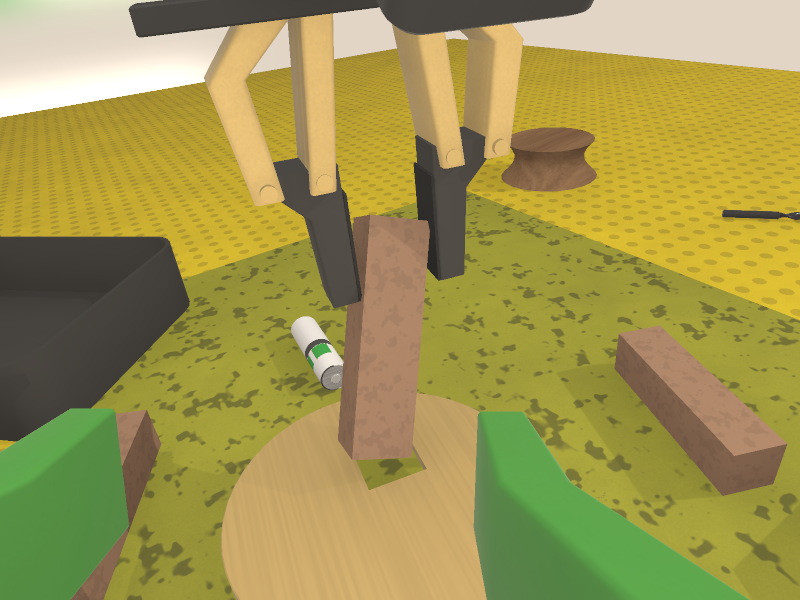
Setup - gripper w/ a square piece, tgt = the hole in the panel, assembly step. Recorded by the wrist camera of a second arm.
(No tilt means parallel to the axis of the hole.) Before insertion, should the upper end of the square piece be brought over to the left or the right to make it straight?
left
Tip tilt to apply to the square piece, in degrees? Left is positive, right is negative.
-13°
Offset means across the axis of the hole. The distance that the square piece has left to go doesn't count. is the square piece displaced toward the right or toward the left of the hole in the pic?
toward the left
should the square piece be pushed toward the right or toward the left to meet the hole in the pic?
toward the right
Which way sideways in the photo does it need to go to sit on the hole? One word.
right
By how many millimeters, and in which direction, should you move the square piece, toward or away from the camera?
1 mm away from the camera
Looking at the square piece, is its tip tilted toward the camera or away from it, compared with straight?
toward
